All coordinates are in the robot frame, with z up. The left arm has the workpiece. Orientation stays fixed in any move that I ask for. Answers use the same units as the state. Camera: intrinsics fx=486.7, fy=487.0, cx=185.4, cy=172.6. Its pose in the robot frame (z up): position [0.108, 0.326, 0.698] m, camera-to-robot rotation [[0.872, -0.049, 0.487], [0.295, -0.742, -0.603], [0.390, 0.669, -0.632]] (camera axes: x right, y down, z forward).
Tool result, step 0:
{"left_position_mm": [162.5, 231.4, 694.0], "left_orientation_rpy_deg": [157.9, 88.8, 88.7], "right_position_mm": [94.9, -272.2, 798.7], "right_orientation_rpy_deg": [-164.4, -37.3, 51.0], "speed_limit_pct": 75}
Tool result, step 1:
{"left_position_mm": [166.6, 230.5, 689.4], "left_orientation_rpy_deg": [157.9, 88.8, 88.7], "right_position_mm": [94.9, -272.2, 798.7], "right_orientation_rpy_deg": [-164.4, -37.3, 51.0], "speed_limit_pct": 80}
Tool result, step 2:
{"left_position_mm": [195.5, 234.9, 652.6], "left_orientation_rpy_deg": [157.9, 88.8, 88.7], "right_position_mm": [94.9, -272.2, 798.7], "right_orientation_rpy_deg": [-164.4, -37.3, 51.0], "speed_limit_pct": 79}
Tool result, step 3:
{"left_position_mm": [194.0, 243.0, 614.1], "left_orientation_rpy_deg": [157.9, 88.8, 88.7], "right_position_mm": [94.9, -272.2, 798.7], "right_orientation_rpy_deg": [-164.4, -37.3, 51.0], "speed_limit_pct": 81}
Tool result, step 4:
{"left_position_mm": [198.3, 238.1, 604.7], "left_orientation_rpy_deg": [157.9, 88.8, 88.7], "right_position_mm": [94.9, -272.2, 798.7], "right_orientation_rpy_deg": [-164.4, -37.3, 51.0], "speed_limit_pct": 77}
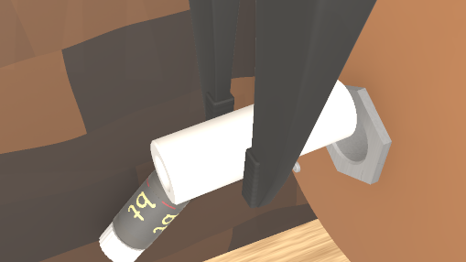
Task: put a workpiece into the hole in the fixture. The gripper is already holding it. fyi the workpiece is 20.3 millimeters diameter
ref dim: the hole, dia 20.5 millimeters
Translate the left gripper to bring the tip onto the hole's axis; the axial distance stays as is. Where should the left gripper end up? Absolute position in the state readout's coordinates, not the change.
[203.3, 226.3, 606.2]
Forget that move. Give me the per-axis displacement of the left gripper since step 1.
[31.7, 7.6, -84.7]
